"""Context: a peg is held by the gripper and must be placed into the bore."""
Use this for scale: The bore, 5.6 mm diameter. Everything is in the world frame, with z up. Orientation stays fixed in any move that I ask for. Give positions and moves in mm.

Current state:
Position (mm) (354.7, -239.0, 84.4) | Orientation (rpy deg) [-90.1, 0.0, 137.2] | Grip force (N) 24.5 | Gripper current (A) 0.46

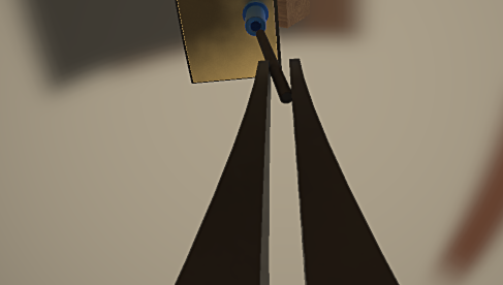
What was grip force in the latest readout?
24.5 N
